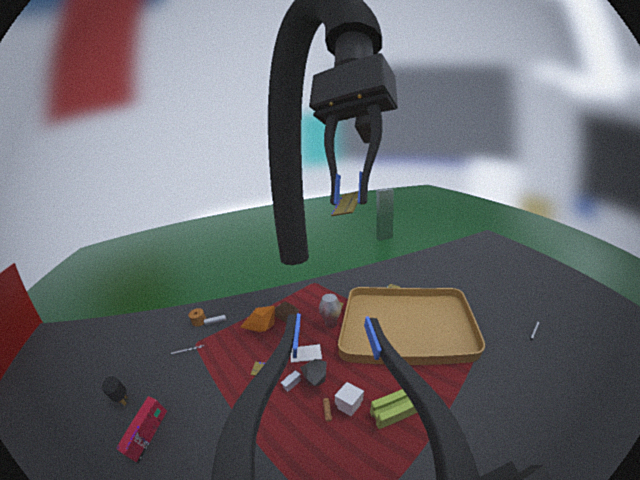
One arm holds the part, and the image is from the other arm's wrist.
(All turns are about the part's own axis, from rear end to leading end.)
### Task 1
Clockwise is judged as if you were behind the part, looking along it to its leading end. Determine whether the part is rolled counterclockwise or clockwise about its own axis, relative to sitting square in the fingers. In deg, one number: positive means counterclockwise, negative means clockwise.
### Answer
-9

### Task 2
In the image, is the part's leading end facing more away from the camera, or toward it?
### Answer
toward
